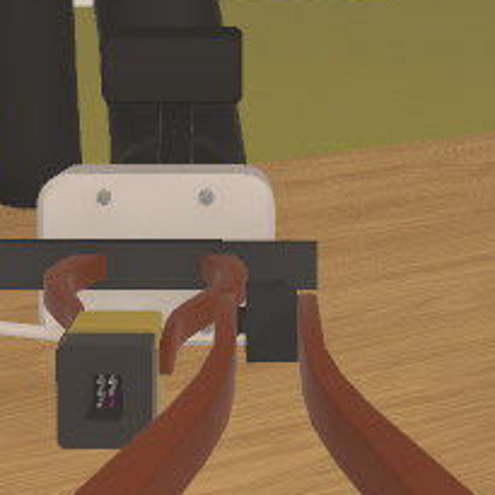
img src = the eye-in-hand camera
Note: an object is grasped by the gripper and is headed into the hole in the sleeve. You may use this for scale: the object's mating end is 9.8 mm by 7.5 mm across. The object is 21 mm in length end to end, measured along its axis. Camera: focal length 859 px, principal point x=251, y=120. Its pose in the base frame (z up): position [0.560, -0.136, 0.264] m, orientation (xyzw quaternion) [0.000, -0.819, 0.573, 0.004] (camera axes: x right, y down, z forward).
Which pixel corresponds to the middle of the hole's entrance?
x=103, y=398
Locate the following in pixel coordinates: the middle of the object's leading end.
x=266, y=306
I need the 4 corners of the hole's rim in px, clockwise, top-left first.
x=85, y=374, x=122, y=374, x=122, y=421, x=85, y=421
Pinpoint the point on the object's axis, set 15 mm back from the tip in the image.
x=269, y=319
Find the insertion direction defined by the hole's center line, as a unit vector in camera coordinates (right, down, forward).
[-0.01, -0.08, 1.00]
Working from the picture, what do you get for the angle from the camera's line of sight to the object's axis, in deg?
8
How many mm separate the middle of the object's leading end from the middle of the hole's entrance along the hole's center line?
27.4 mm
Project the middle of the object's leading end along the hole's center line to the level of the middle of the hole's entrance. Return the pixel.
x=263, y=268
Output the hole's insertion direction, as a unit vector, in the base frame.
[0.00, -0.96, -0.26]
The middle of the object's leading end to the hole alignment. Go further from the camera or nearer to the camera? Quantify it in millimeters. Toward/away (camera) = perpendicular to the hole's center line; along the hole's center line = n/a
34.6 mm further
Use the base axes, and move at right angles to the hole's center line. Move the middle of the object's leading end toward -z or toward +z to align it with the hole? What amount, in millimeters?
27.2 mm -z
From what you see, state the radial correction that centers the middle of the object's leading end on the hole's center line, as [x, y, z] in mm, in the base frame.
[33.6, 7.5, -27.2]
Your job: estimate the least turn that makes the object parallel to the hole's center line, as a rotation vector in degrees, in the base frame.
[-10, 0, 0]
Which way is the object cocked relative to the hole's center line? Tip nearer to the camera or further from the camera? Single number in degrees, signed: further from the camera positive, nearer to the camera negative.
9
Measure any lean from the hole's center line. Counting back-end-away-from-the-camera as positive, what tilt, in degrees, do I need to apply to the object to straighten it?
9 degrees
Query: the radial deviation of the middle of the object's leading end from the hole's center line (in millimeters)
43.9
